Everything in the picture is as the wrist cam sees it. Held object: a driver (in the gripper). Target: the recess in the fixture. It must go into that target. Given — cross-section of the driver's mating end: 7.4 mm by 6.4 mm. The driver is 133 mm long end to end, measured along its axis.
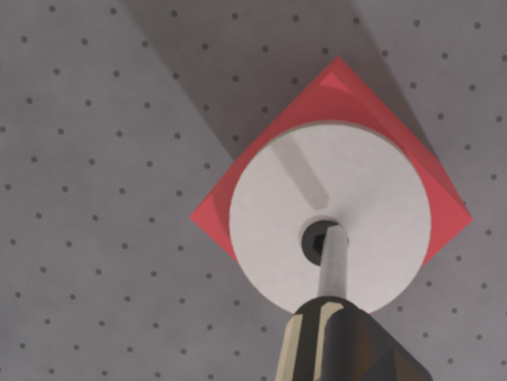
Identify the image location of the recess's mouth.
(324, 244)
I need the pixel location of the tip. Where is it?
(336, 235)
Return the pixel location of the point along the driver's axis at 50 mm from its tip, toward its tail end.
(332, 285)
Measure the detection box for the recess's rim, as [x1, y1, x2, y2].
[312, 233, 336, 256]
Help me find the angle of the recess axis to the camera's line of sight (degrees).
15°
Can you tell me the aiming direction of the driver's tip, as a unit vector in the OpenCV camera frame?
[0.00, -0.31, 0.95]
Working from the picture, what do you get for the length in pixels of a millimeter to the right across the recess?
3.1
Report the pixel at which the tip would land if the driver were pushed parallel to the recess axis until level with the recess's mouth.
(336, 230)
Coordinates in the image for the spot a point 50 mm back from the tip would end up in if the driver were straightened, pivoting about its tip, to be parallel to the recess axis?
(332, 285)
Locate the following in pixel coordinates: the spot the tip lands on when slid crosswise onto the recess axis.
(324, 250)
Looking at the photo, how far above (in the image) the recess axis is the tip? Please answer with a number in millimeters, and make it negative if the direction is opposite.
+5
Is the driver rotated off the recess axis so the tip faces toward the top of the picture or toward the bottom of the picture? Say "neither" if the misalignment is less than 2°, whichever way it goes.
neither
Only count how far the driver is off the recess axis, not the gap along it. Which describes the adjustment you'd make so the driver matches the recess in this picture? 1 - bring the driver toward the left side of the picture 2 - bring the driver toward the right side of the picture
1
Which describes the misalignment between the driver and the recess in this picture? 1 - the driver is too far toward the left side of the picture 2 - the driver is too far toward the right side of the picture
2
